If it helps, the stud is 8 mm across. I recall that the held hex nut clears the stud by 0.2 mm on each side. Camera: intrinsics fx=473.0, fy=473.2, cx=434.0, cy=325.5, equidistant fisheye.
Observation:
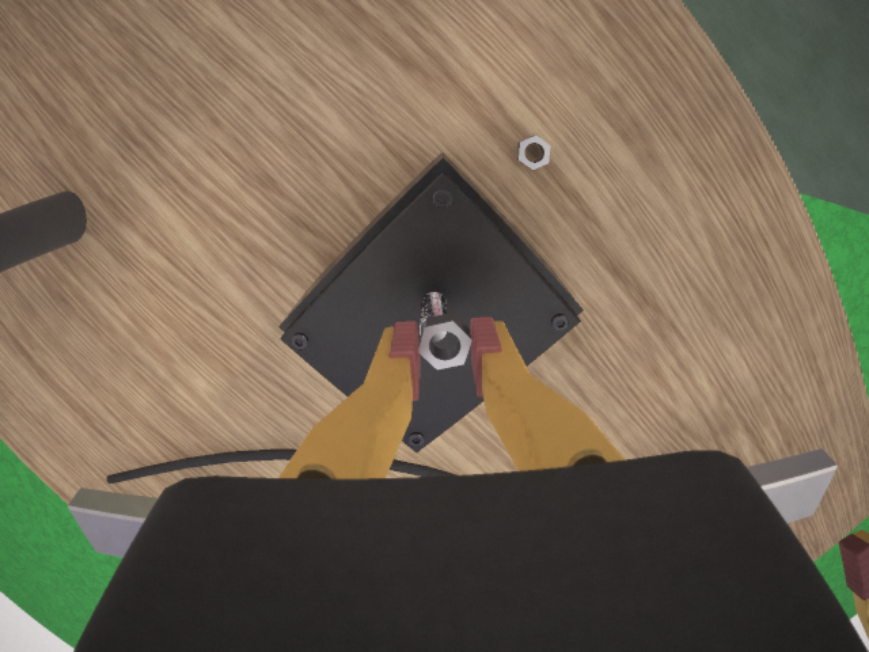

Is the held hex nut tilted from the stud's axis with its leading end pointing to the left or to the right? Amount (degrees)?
2° right
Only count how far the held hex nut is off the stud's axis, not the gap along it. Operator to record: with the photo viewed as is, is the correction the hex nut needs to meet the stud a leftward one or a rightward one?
Leftward
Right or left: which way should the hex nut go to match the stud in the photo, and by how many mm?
Left, 3.3 mm
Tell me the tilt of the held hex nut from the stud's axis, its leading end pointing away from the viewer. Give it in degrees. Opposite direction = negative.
+1
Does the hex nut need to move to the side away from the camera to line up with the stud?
No
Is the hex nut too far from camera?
Yes
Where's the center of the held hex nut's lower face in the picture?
[445, 335]
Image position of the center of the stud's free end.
[433, 330]
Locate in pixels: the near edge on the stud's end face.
[433, 317]
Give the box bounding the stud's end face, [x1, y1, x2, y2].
[419, 317, 447, 342]
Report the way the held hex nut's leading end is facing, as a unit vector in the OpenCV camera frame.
[0.04, -0.38, 0.92]
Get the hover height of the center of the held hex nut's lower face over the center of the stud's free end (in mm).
0.4
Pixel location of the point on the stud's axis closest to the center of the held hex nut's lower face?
[433, 330]
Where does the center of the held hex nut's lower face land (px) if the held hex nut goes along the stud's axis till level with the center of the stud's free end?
[445, 335]
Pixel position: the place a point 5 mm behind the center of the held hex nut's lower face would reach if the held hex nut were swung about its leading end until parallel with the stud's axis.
[445, 343]
